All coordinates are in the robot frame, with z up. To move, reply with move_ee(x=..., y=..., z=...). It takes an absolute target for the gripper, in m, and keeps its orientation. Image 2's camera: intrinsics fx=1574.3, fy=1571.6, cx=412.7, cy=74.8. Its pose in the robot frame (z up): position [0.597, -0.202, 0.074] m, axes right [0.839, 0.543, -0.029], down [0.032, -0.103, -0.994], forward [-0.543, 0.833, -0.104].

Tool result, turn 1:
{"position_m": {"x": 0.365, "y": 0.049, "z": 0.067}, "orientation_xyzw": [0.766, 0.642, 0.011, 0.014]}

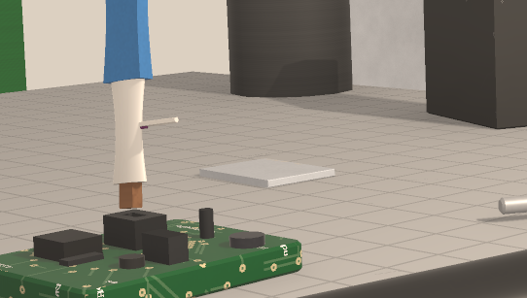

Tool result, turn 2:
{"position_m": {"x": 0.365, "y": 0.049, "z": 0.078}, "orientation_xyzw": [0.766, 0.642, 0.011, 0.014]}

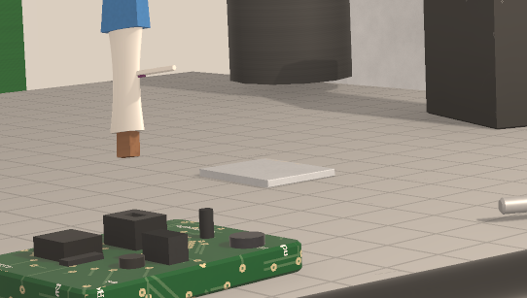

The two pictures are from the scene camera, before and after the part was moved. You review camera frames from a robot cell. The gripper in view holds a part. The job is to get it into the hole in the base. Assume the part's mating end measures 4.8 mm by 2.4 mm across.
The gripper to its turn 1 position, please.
move_ee(x=0.365, y=0.049, z=0.067)
